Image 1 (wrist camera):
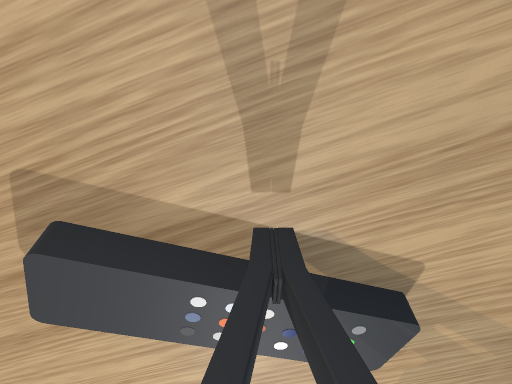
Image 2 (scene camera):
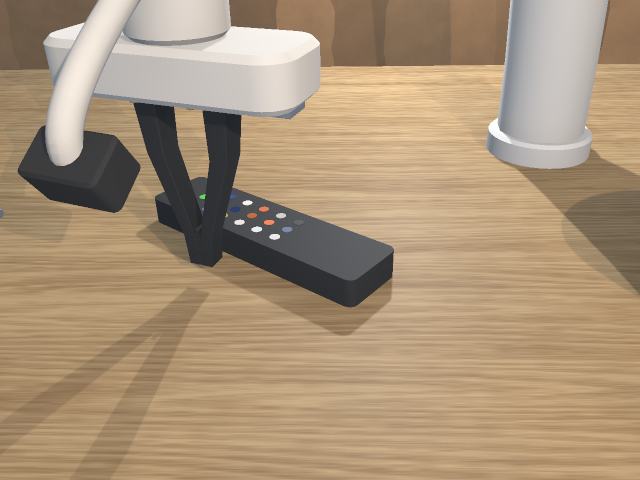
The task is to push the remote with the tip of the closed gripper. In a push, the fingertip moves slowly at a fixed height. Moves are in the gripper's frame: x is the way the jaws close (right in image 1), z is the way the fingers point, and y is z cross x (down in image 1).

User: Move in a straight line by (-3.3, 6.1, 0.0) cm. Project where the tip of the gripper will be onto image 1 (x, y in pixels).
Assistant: (201, 328)

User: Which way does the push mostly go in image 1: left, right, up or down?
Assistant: down

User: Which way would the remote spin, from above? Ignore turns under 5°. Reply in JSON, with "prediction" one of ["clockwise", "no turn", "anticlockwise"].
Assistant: {"prediction": "anticlockwise"}

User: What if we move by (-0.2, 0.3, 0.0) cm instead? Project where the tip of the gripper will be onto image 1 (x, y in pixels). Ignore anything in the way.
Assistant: (267, 245)

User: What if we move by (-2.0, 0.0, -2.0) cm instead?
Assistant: (219, 281)

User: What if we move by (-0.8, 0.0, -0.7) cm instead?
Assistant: (252, 252)

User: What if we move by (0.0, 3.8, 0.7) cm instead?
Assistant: (267, 287)

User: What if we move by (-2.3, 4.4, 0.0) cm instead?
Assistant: (220, 307)
